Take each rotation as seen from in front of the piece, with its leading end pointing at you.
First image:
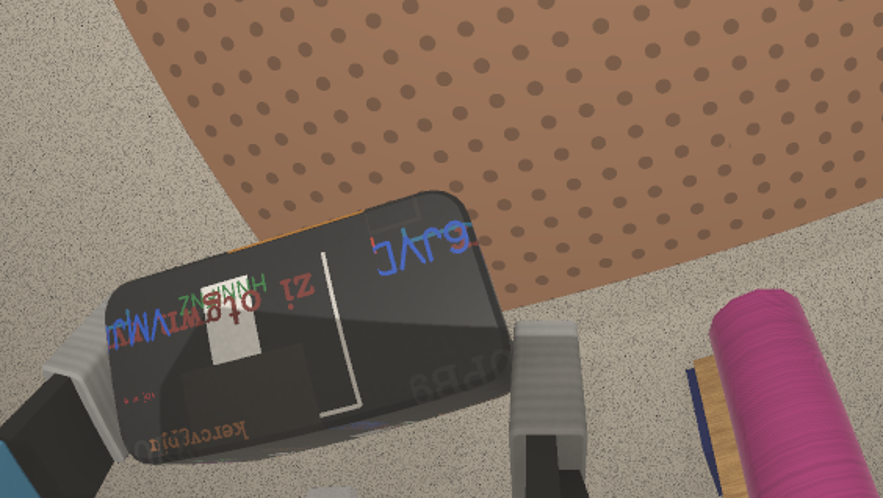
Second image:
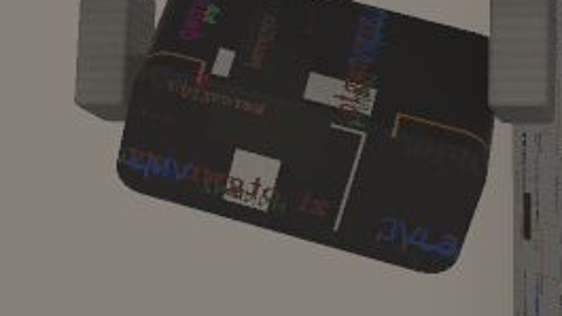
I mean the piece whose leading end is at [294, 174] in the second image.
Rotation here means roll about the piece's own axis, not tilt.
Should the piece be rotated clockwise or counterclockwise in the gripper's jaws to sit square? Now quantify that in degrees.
counterclockwise, 18.9°
